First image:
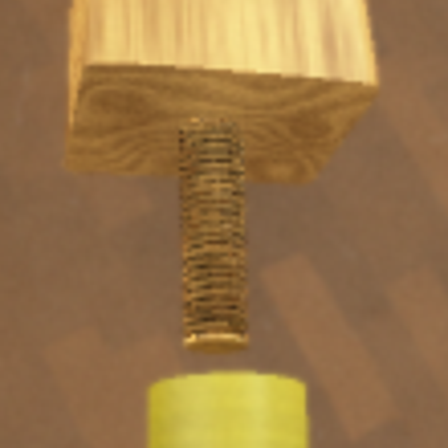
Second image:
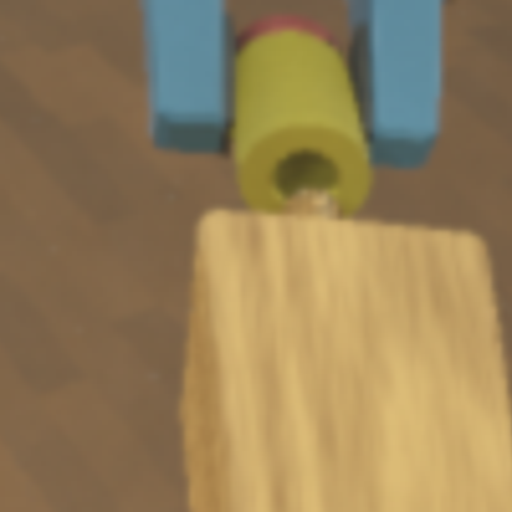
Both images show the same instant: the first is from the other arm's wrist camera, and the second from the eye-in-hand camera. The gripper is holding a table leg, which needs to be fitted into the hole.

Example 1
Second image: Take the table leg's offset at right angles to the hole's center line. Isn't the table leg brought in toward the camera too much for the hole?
No
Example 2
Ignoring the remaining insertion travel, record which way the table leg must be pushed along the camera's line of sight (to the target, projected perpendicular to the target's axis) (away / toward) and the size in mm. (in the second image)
Toward, 2 mm
